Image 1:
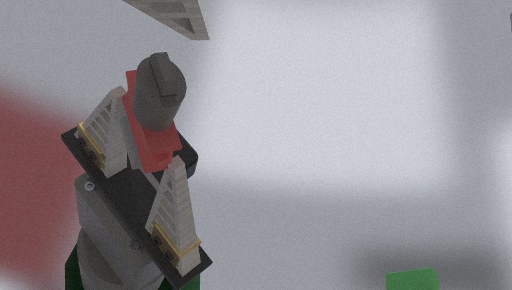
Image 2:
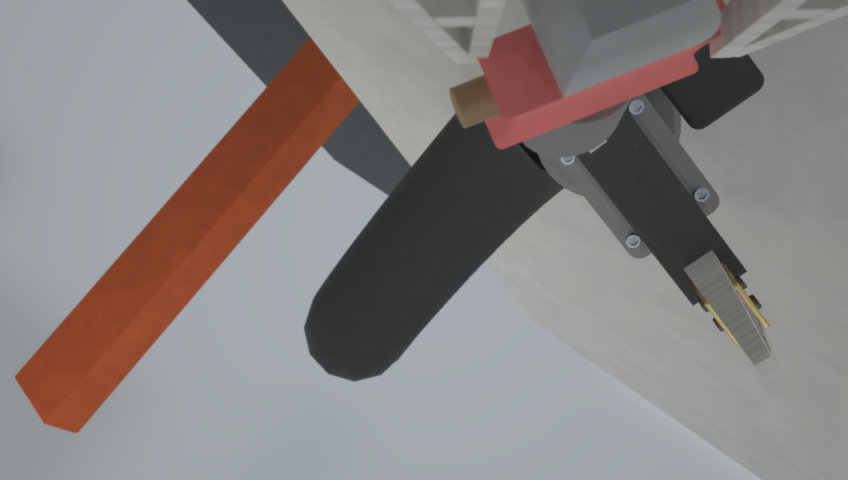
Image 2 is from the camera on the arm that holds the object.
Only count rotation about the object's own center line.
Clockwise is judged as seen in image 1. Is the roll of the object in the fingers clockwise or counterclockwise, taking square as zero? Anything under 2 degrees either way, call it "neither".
Clockwise
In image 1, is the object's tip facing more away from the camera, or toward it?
Toward
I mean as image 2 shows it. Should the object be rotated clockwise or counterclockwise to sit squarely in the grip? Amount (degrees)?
20.1 degrees clockwise
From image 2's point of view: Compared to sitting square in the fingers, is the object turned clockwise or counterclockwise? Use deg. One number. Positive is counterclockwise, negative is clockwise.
20.1
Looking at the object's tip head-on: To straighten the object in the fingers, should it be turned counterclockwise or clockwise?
Counterclockwise
